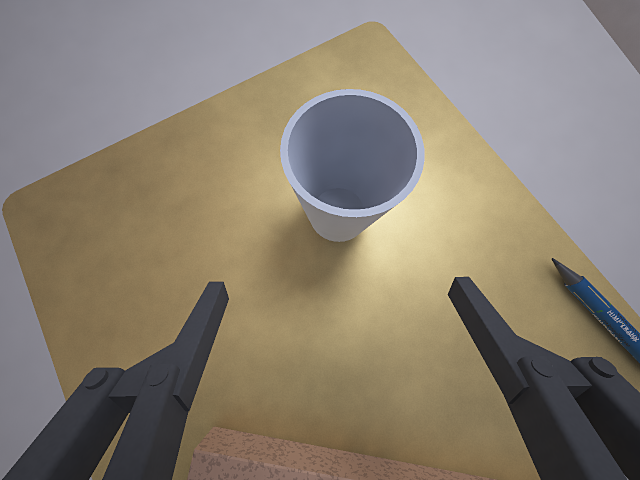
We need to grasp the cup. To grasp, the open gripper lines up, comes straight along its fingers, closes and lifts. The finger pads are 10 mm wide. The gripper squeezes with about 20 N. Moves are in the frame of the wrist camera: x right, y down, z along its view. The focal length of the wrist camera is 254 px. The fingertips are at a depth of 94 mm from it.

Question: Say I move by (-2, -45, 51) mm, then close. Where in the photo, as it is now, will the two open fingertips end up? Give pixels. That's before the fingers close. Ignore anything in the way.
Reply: (256, 194) and (402, 192)

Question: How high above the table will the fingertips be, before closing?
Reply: 59 mm

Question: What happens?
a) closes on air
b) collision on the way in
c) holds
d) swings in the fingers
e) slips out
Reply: c
